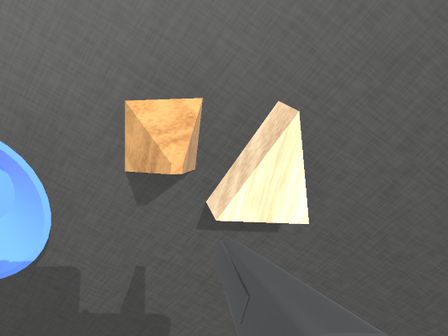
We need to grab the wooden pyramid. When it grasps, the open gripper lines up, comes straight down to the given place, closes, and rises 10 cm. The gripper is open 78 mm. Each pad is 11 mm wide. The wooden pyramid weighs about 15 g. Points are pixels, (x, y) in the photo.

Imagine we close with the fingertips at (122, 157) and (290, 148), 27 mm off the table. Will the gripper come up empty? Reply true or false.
false
